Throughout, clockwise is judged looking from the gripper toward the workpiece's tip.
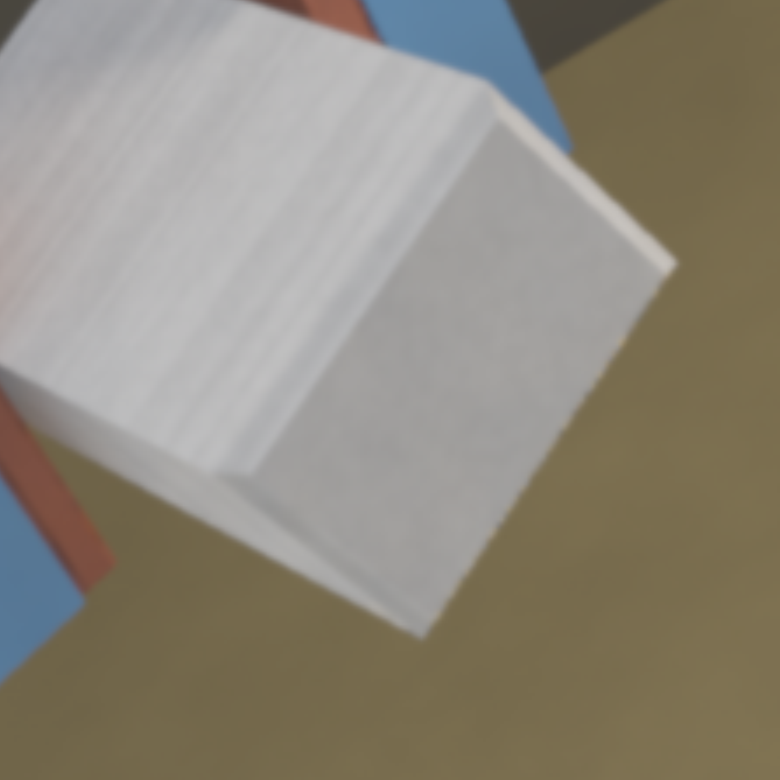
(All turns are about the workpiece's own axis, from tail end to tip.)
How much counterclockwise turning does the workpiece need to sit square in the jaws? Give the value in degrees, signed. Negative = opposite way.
+14

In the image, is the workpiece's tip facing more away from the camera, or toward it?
Toward
